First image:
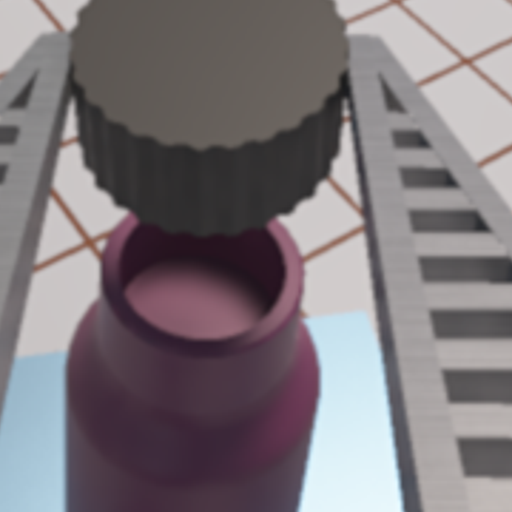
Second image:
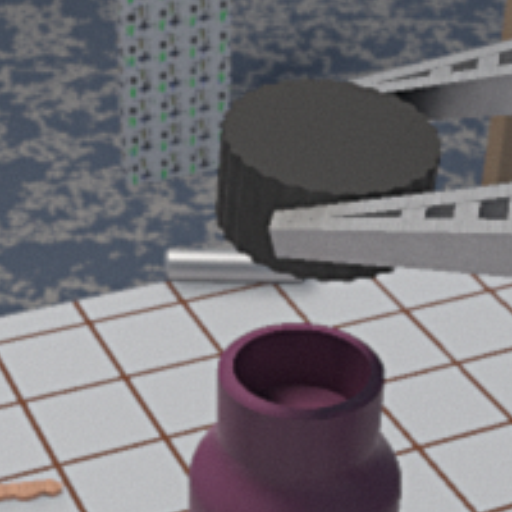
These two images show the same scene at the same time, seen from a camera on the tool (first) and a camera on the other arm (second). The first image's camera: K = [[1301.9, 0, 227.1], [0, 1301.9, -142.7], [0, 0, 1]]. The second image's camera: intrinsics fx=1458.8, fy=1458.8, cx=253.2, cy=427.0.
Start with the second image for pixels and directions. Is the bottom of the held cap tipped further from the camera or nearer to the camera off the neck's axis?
Further
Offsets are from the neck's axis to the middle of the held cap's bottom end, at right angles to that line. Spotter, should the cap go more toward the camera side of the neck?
No
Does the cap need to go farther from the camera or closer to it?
Farther from the camera, by 1 mm.
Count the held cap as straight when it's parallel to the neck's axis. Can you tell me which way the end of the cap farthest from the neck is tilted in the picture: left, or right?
Right
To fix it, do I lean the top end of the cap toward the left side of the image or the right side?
Left side
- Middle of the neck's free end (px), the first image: (202, 265)
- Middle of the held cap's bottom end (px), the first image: (210, 125)
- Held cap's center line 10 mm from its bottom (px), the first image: (209, 68)
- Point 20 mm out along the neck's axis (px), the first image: (212, 162)
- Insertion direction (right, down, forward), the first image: [-0.07, 0.83, 0.55]
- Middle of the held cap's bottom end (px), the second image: (320, 219)
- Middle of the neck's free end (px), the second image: (301, 366)
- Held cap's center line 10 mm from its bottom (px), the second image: (328, 163)
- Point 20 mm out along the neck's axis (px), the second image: (307, 262)
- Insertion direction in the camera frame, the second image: [-0.03, 0.79, 0.61]
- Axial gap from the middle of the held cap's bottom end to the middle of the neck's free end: 28 mm
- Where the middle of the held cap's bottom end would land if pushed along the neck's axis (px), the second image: (311, 370)
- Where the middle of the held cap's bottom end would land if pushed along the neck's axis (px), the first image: (197, 275)
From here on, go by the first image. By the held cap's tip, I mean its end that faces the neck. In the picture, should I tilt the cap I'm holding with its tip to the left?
Yes
